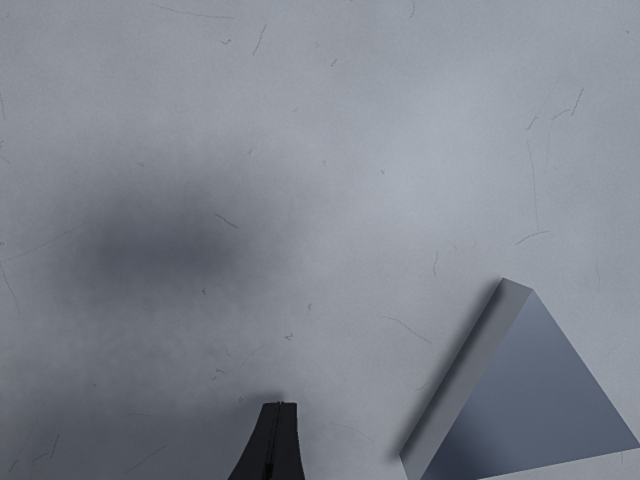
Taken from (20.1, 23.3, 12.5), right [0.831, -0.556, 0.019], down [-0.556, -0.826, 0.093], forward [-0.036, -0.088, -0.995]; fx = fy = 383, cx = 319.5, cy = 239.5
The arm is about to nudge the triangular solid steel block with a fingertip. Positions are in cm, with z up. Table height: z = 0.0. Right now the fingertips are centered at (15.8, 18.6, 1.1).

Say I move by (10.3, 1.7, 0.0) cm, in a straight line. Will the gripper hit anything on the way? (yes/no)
no
